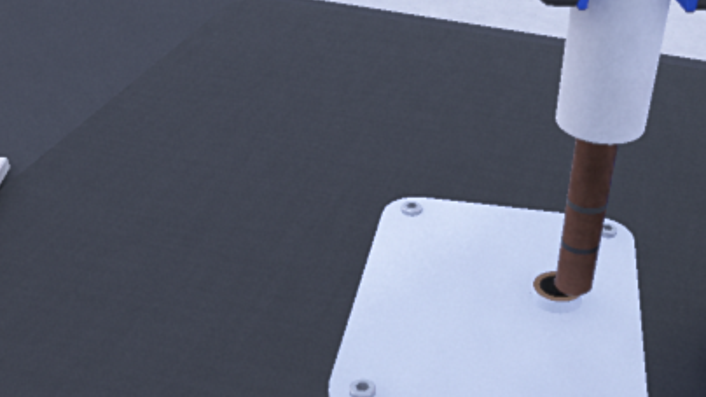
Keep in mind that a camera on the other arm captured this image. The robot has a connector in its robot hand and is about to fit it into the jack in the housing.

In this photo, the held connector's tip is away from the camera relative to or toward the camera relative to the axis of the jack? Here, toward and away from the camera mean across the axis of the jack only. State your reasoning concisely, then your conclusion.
Tip at (572, 288), jack at (558, 286)
Gap along the axis ≈ 5.7 mm
Pushed straight in, it lands at (568, 314)
Its miss has a component of 26.5 px toward the camera
Scale that way ≈ 3.42 px/mm
Offset = 26.5 / 3.42 = 7.7 mm
Answer: toward
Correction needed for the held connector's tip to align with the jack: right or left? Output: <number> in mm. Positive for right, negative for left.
-2.6
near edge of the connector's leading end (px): (571, 296)
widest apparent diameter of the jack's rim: 38 px
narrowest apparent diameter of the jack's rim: 22 px
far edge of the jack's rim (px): (560, 275)
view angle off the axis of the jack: 54°
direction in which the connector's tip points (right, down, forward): [-0.08, 0.75, 0.66]
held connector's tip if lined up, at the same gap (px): (562, 260)
